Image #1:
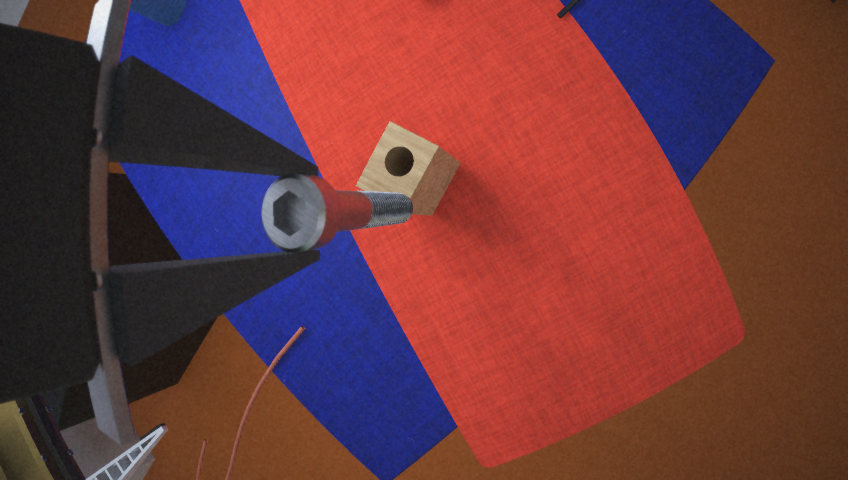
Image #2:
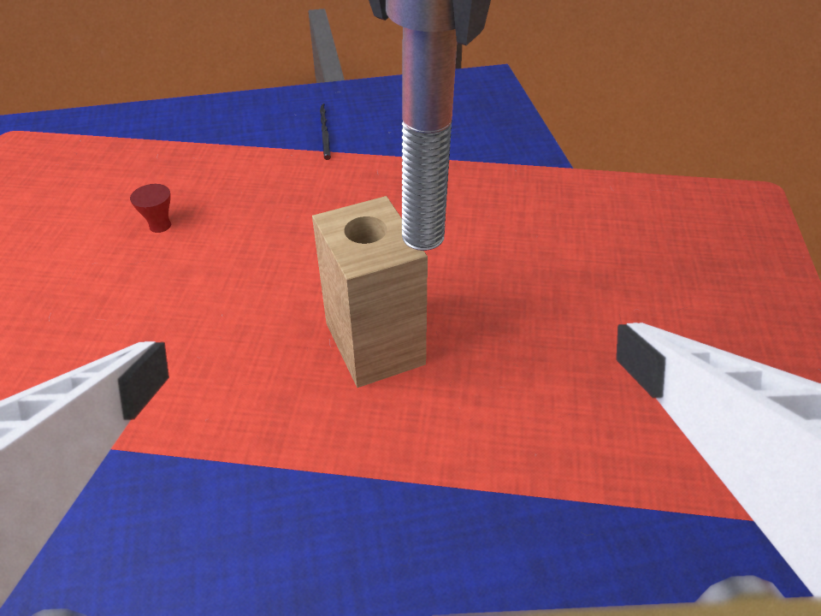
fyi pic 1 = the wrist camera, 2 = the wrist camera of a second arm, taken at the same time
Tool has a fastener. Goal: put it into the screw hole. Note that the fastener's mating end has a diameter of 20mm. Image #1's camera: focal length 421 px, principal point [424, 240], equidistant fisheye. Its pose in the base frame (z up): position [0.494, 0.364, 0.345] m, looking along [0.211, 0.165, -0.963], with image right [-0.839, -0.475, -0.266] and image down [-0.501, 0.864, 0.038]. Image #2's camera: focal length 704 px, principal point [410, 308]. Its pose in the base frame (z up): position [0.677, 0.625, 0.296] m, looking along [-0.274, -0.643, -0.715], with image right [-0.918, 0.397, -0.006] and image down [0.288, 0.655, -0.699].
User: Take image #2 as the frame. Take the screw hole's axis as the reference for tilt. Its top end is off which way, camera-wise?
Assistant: Toward the camera.
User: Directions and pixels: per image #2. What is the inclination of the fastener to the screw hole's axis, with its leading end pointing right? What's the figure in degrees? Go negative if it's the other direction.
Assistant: -1
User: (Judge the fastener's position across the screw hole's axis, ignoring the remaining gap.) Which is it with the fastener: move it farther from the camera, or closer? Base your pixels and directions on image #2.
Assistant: Move it farther from the camera, 17.6 mm.
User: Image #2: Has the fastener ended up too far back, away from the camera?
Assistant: No
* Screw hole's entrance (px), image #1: [399, 161]
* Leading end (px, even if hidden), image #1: [399, 208]
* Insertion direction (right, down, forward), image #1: [0.27, -0.04, 0.96]
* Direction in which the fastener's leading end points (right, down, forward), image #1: [0.30, -0.09, 0.95]
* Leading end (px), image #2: [423, 236]
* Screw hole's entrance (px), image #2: [365, 229]
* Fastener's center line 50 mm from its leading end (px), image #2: [426, 145]
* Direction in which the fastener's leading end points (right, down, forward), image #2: [-0.01, 0.66, 0.75]
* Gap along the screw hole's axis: 0.0093 m
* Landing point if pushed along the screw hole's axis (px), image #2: [422, 252]
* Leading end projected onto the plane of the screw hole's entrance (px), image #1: [403, 208]
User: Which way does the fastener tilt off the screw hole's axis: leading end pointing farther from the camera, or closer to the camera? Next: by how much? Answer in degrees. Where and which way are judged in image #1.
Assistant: Closer, 1°
